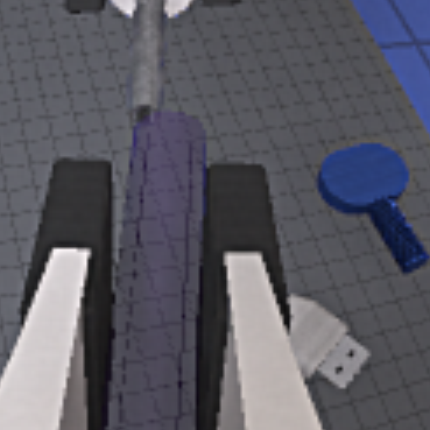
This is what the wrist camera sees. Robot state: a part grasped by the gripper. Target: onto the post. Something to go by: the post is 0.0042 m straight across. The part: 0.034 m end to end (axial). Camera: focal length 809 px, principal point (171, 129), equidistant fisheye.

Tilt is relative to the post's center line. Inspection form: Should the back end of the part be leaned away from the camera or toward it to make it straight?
The back end should be leaned 2° away from the camera.
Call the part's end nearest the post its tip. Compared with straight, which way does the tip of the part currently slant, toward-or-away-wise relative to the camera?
Away from the camera
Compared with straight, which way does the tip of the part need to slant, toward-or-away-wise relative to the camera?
Toward the camera
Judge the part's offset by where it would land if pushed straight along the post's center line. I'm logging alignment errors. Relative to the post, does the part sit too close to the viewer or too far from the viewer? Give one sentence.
It sits too close to the viewer.
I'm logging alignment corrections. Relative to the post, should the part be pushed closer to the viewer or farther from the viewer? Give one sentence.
It should be pushed farther from the viewer.
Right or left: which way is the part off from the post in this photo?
It's off to the right.
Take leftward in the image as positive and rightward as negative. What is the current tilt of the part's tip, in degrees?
-2°
